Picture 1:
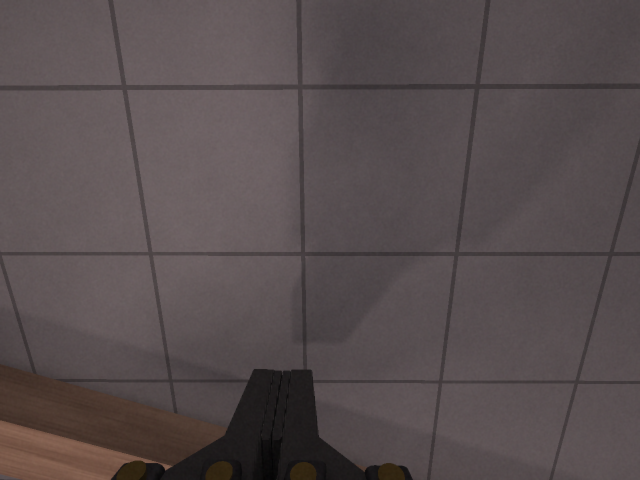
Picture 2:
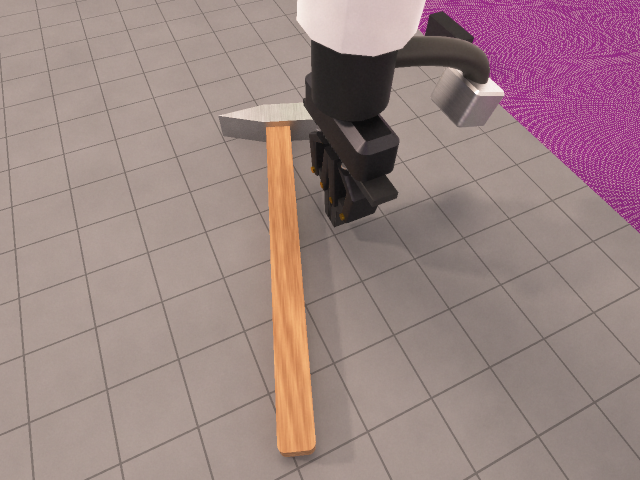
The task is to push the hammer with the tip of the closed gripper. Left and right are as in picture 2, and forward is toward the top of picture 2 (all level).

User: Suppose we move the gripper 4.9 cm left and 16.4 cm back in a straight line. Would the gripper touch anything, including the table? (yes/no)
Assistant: yes
